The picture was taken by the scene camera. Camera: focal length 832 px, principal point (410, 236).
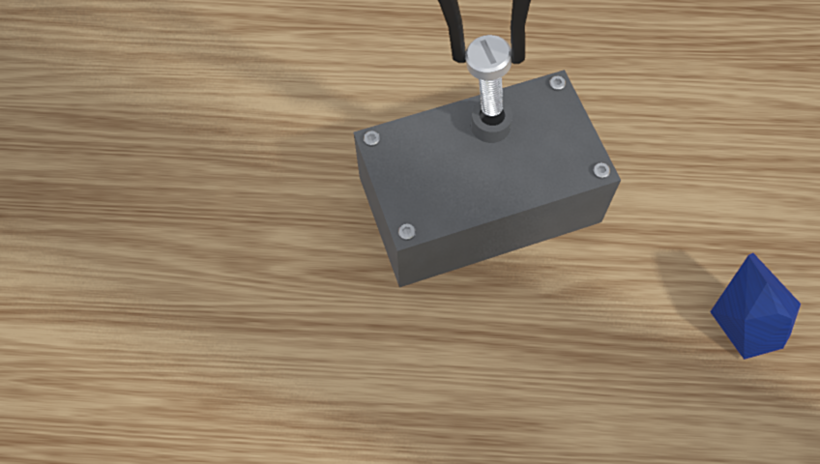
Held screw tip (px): (492, 107)
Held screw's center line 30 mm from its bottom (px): (488, 55)
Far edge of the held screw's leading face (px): (493, 98)
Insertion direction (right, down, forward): [0.01, 0.42, 0.91]
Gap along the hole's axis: 2.4 mm
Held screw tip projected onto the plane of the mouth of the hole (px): (491, 110)
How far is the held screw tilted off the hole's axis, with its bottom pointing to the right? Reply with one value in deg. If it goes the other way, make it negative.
7
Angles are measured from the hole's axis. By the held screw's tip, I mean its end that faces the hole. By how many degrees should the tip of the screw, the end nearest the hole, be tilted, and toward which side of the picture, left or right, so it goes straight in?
7° to the left
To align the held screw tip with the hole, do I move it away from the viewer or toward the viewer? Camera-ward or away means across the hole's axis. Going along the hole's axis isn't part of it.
Toward
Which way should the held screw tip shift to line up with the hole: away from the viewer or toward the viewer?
Toward
